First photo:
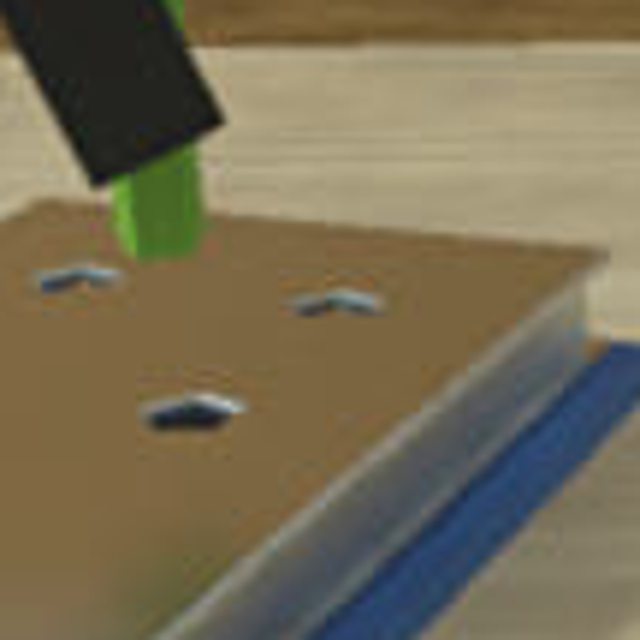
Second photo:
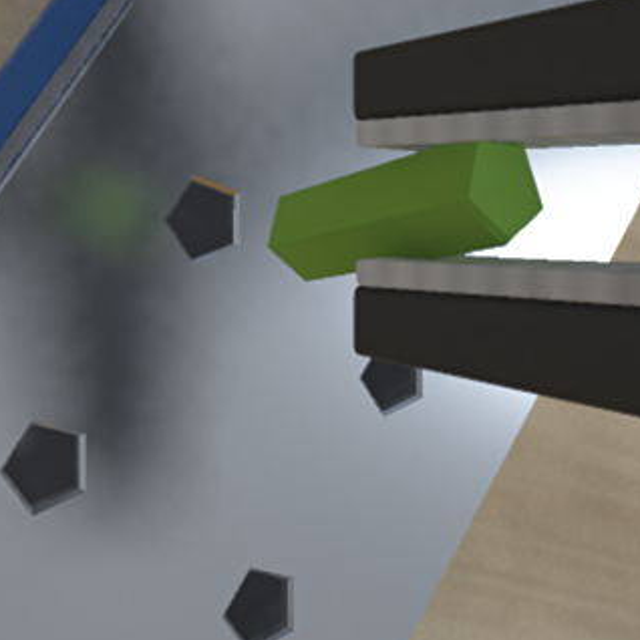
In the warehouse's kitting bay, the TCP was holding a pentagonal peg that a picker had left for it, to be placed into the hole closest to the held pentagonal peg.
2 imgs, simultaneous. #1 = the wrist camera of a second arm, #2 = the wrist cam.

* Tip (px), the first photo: x=163, y=243
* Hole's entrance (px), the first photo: x=190, y=413
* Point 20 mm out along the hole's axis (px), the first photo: x=173, y=225
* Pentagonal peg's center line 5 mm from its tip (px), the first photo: x=158, y=198
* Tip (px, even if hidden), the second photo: x=300, y=236
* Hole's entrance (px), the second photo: x=206, y=220
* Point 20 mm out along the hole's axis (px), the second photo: x=304, y=223
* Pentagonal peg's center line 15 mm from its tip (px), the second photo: x=404, y=210
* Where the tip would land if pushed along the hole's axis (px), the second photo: x=214, y=231
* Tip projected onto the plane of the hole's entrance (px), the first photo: x=178, y=409
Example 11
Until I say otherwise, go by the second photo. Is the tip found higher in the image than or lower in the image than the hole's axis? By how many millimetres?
1.3 mm lower
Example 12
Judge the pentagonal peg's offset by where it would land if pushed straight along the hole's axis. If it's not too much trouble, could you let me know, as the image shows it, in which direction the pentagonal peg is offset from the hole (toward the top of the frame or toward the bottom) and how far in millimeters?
Toward the bottom of the frame, 1.3 mm
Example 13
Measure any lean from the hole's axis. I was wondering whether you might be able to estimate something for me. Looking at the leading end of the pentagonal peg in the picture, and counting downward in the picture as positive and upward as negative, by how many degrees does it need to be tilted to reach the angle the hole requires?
-11°
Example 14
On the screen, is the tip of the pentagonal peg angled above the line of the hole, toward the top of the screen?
No
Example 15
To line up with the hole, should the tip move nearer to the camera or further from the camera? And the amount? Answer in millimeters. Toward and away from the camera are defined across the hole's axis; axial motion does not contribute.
1.1 mm nearer
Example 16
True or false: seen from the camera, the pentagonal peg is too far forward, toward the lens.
False
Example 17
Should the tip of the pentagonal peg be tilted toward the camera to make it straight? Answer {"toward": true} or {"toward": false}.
{"toward": false}
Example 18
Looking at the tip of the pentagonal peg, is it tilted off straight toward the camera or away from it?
Toward
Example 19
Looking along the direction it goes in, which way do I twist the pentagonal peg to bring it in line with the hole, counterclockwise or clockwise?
Twist it 14° clockwise.
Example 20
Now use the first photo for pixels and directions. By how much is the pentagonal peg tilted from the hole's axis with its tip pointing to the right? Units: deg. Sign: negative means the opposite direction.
1
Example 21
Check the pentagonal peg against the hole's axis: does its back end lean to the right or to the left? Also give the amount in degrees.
1° left
